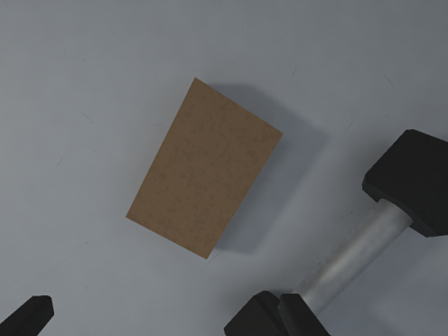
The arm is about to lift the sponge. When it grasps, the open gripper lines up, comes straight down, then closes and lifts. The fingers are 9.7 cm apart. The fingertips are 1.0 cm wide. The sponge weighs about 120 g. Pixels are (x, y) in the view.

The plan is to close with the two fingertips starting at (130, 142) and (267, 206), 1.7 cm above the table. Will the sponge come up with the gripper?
Yes
